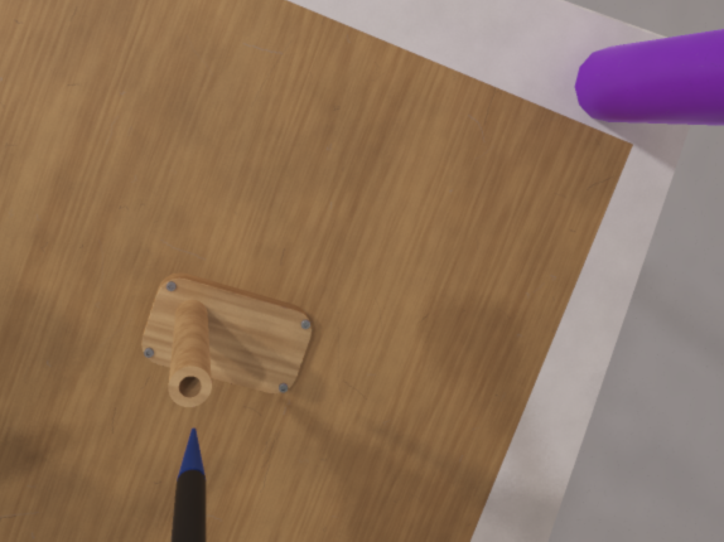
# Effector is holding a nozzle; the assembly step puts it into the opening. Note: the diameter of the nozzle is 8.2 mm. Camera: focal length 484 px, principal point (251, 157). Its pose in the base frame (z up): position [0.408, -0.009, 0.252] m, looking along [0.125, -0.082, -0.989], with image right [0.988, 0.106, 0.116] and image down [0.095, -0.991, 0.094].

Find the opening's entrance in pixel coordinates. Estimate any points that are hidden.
(190, 386)
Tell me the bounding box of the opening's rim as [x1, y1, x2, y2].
[178, 376, 201, 397]
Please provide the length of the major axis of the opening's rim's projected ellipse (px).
23
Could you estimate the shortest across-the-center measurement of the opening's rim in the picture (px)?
21
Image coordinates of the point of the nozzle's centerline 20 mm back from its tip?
(192, 466)
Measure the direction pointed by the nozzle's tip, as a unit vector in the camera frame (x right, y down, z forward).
[-0.09, 0.03, 1.00]
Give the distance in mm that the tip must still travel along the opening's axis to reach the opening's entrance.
24.2 mm
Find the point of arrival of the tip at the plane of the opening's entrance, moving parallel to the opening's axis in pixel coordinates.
(193, 388)
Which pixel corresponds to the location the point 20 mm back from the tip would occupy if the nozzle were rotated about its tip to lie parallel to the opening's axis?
(193, 474)
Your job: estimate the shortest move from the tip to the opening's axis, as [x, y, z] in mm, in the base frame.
[-1.5, 0.8, 0.0]
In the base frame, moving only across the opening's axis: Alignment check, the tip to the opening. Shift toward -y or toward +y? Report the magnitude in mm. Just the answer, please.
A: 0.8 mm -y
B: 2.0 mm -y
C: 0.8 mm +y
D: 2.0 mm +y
C
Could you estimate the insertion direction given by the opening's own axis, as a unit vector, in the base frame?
[0.00, 0.00, -1.00]
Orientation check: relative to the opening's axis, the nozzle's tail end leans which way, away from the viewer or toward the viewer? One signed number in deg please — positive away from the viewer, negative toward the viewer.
-6.8
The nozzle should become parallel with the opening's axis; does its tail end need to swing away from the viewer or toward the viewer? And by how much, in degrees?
6.8° away
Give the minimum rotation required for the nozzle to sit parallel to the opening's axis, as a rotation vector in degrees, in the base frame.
[7, 2, 0]
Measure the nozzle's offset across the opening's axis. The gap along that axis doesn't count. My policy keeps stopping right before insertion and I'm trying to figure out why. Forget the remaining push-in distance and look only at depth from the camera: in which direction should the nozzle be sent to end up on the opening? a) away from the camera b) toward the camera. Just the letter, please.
b
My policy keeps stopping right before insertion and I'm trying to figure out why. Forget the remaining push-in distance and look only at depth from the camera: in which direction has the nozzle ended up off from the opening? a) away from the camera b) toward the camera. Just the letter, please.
a
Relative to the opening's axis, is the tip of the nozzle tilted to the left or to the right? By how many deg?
1.3° right
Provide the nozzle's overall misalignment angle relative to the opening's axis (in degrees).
6.9
